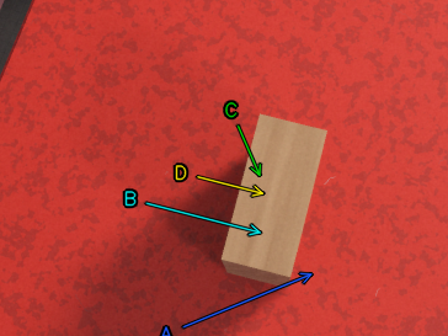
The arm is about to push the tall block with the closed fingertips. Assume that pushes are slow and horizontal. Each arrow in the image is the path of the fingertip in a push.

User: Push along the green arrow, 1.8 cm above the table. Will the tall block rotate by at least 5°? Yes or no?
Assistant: Yes
